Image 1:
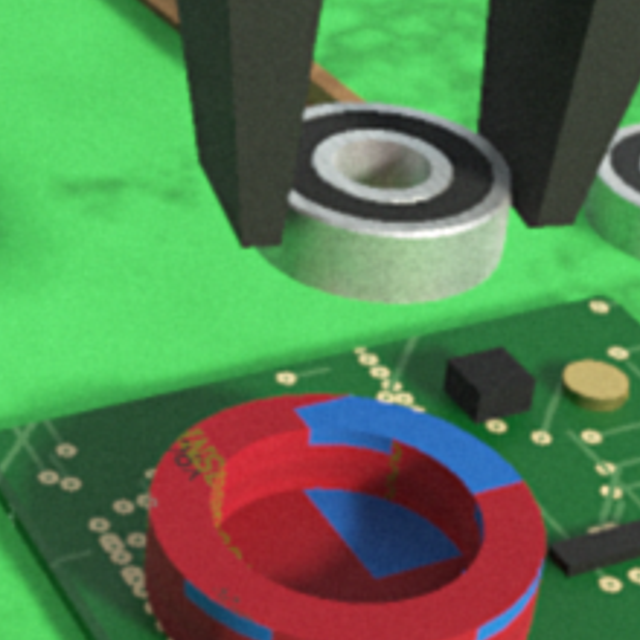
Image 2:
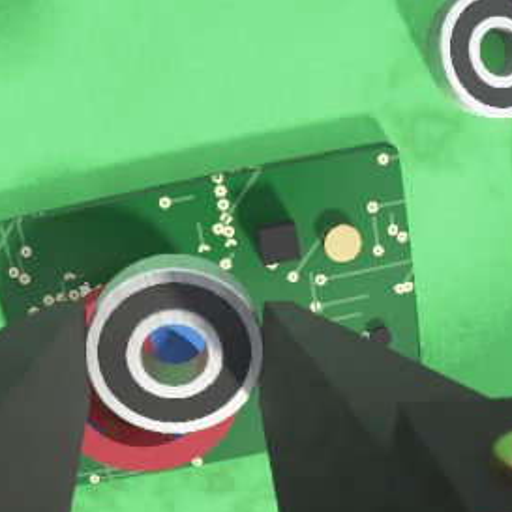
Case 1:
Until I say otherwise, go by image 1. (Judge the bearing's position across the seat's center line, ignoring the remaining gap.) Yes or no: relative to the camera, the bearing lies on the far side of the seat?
Yes
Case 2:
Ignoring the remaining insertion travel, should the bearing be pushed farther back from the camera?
No.
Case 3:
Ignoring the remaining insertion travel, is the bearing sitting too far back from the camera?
Yes.
